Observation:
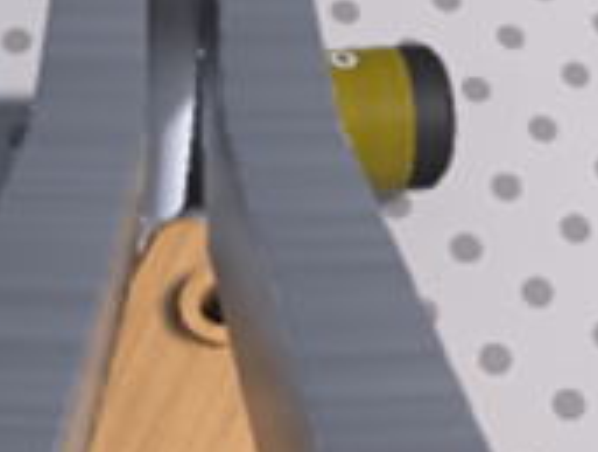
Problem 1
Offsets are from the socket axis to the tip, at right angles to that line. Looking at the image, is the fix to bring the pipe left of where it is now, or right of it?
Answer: The fix is to bring it right.
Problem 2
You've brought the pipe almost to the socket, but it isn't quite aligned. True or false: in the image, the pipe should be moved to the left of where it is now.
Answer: False
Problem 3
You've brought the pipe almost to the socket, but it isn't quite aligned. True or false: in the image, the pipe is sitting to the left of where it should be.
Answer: True
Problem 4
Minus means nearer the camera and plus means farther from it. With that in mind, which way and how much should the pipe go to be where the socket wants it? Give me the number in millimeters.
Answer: -1.3 mm
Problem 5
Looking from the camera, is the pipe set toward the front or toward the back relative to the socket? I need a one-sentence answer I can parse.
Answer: It is set toward the back.
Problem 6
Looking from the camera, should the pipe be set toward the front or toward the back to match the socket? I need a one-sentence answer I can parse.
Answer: It should be set toward the front.
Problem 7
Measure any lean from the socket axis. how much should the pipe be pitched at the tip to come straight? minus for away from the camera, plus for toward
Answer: -3°
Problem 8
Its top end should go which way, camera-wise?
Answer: Toward the camera.
